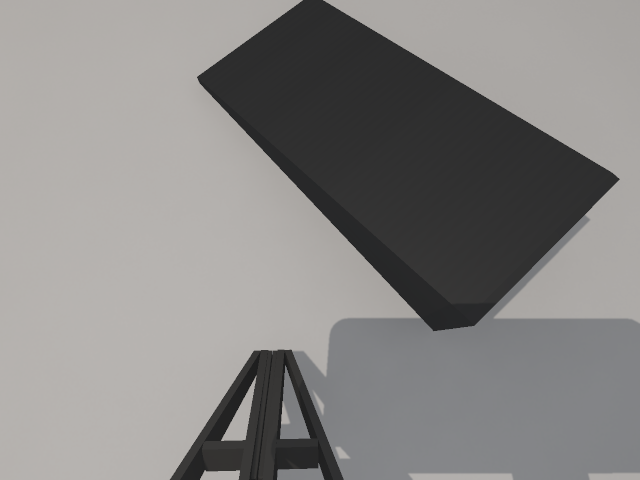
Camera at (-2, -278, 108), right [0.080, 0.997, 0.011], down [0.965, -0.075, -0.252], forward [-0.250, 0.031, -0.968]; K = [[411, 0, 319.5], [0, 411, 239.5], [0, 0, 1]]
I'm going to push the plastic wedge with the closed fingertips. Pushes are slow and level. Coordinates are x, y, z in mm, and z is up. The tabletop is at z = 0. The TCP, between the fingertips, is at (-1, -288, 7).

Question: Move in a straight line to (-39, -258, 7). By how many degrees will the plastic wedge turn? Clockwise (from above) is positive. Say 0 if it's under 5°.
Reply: 0

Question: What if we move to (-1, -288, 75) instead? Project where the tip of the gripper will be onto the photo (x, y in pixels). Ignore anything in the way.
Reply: (185, 378)
